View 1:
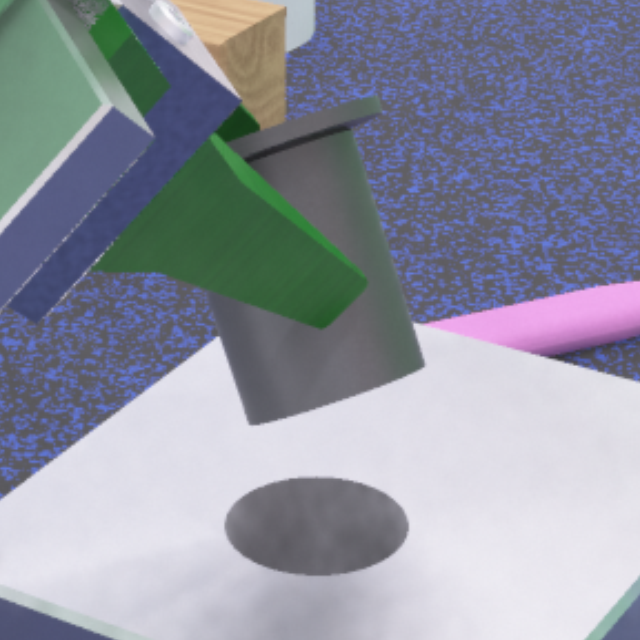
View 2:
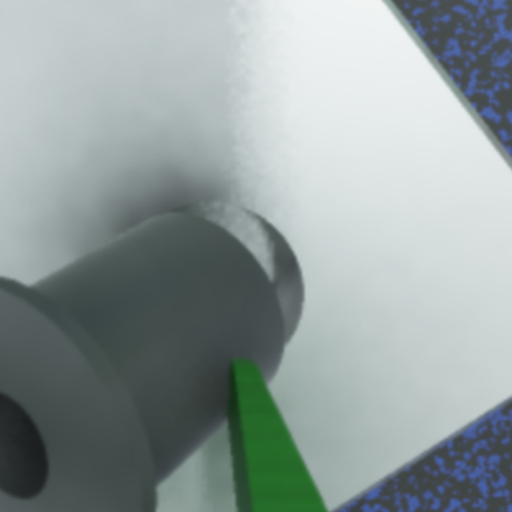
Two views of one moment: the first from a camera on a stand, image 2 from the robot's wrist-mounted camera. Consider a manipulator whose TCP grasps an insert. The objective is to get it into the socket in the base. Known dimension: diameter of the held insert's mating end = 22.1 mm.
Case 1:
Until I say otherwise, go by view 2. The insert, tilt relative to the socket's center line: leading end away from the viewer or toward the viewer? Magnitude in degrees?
toward, 14 deg
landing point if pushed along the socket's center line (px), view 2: [203, 266]
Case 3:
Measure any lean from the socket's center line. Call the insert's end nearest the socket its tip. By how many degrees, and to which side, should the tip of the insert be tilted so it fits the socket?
28° to the left
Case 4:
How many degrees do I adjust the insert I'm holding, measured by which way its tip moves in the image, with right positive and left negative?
-28°
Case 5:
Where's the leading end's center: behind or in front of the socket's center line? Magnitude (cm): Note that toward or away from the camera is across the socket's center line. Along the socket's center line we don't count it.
in front, 0.27 cm
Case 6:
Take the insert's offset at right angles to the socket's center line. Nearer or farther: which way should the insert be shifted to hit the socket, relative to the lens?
Farther
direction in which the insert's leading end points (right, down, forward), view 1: [0.32, 0.92, 0.21]
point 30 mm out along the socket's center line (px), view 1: [320, 302]
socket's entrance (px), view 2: [213, 289]
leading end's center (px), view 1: [336, 395]
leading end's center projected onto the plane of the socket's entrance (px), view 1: [334, 514]
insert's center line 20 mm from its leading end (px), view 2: [83, 389]
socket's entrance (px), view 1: [316, 524]
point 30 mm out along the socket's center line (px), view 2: [201, 380]
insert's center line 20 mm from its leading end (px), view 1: [284, 231]
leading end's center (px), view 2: [195, 308]
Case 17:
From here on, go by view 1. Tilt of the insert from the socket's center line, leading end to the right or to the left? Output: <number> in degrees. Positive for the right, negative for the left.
+19
